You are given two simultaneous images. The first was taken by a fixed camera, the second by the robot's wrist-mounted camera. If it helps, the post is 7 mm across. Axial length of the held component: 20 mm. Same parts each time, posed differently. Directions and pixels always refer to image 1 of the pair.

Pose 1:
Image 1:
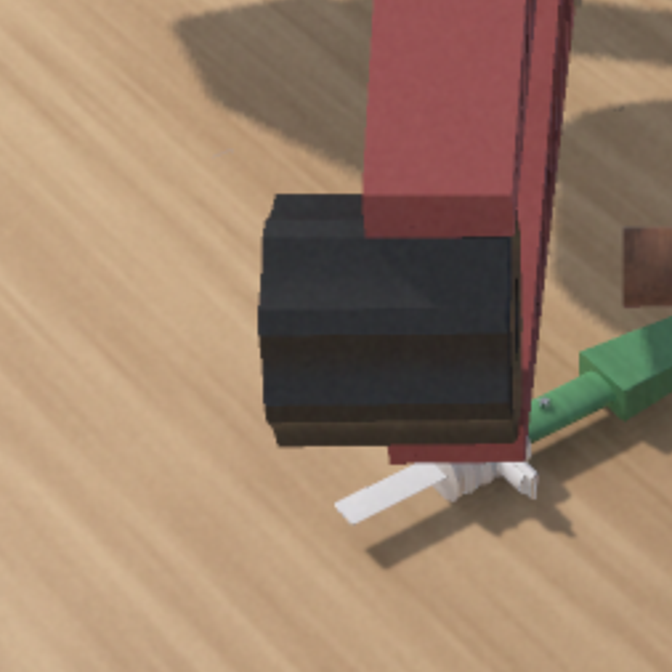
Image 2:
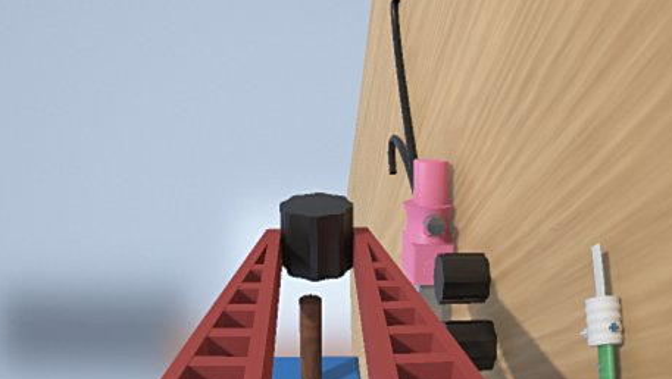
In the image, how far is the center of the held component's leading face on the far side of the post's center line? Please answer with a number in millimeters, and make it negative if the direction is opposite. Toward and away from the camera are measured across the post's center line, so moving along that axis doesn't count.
-1.5
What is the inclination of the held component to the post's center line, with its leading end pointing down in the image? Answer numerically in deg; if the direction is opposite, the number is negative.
0
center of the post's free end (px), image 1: (623, 267)
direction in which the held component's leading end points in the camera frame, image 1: [0.99, -0.01, 0.13]

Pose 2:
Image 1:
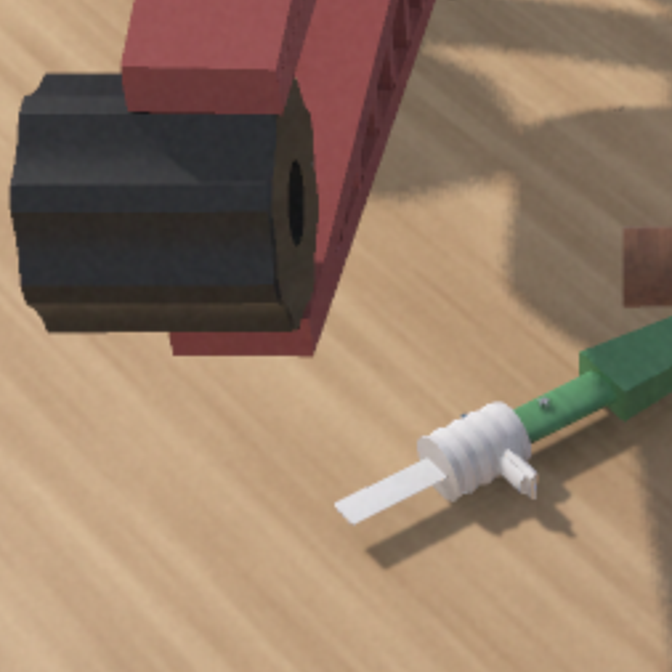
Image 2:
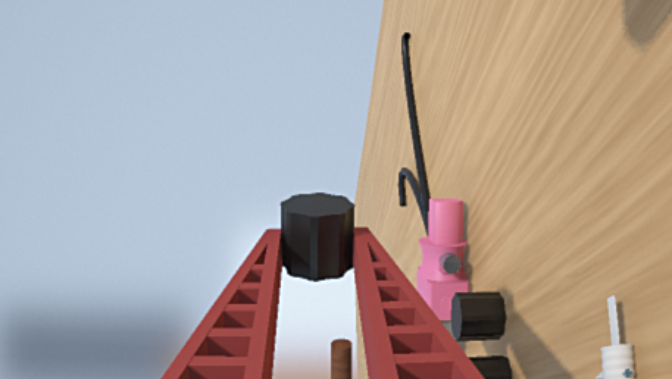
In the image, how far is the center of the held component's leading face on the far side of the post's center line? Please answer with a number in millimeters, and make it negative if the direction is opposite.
-4.7
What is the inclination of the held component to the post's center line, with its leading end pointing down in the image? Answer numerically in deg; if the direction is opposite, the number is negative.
0
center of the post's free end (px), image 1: (623, 267)
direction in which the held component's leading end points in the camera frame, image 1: [1.00, -0.01, 0.09]

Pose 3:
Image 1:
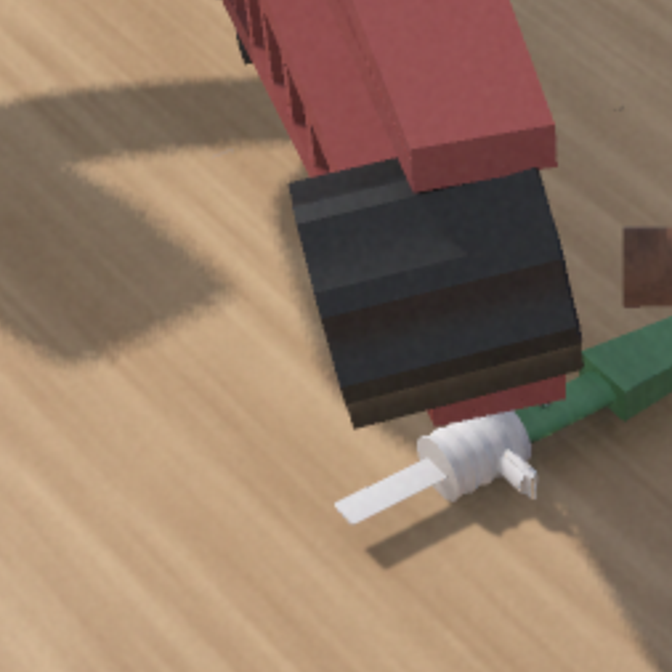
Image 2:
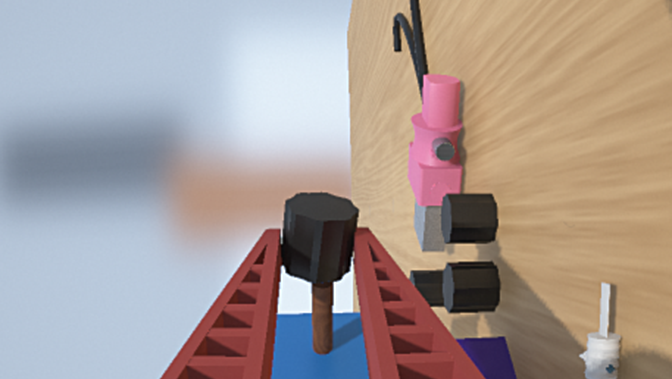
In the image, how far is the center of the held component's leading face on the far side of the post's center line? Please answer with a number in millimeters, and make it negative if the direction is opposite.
-1.4
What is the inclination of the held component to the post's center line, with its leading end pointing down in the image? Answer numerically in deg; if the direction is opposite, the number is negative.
-14
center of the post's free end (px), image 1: (623, 267)
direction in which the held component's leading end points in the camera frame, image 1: [0.94, -0.25, 0.23]

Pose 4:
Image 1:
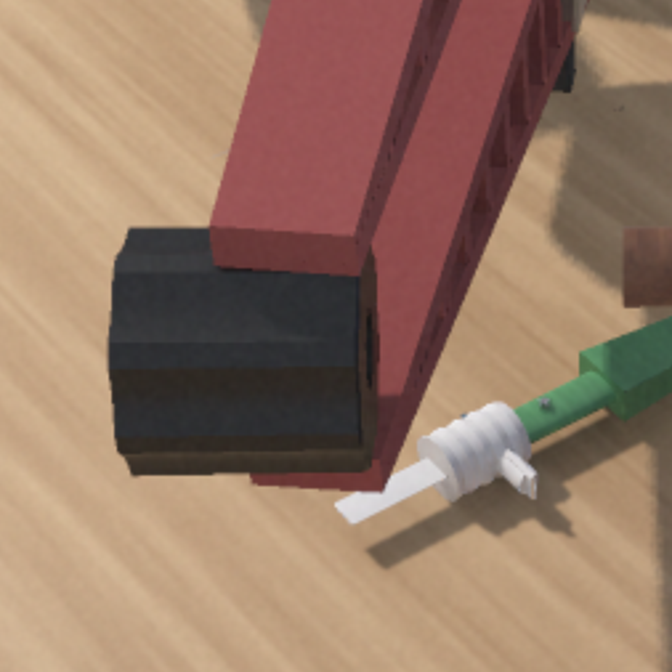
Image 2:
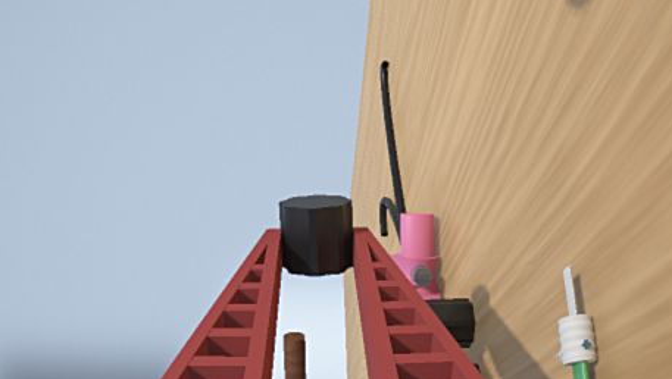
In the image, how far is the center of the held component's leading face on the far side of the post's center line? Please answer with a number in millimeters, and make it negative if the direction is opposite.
4.0
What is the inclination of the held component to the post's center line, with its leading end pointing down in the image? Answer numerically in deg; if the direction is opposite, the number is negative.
0
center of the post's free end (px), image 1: (623, 267)
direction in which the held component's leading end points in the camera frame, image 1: [0.99, -0.01, 0.16]

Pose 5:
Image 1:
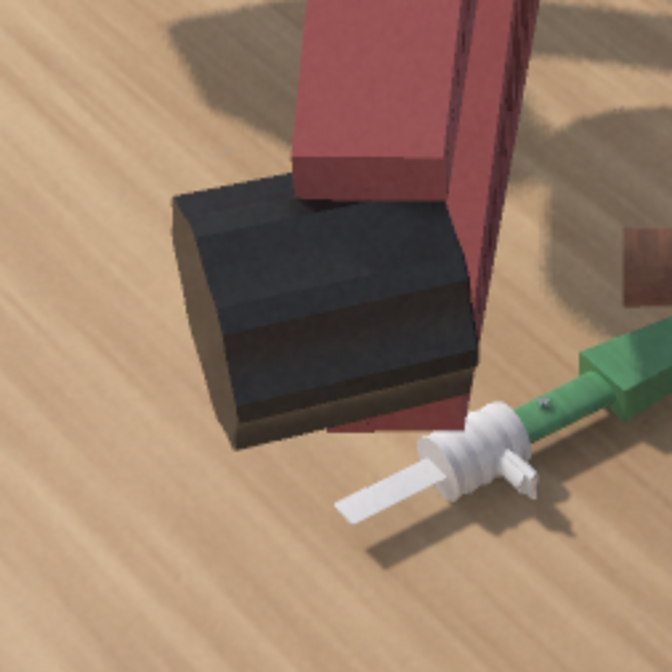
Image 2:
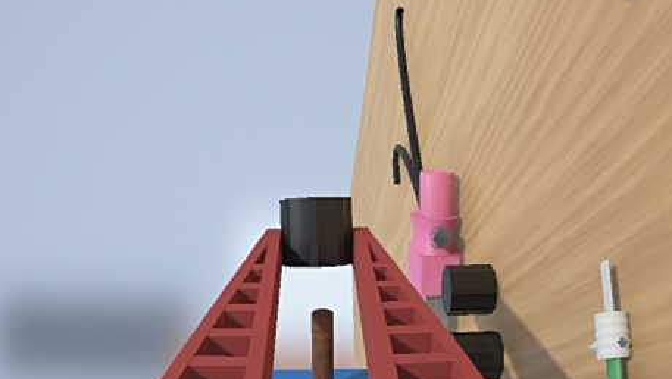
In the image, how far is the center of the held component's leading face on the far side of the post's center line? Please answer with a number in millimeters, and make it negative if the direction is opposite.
-1.9
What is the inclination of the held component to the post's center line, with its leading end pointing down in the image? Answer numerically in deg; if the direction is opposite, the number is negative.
-12
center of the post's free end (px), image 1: (623, 267)
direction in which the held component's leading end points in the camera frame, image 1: [0.89, -0.22, 0.40]

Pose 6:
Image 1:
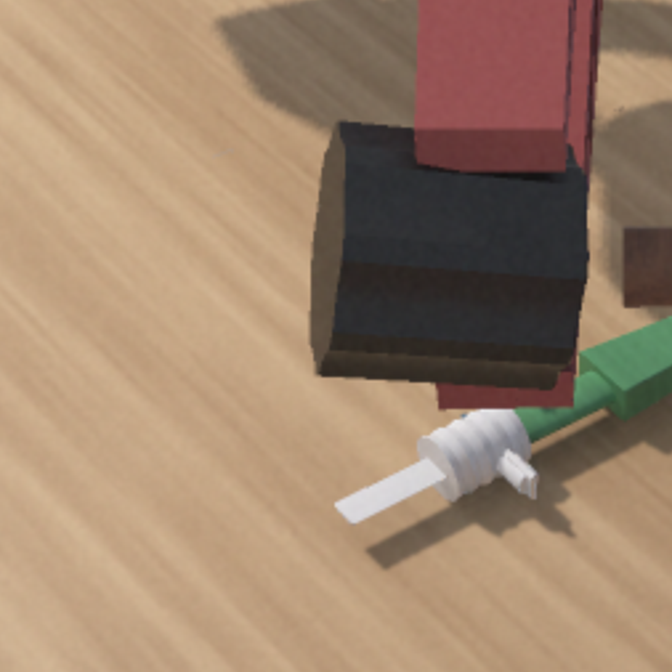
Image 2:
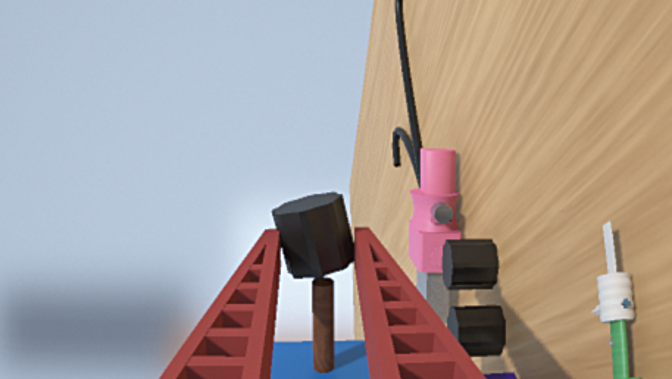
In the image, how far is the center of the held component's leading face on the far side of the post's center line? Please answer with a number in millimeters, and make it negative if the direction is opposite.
0.1
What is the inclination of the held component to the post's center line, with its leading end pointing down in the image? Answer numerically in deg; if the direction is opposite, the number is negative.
5
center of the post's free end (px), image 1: (623, 267)
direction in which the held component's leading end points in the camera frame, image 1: [0.93, 0.07, 0.37]
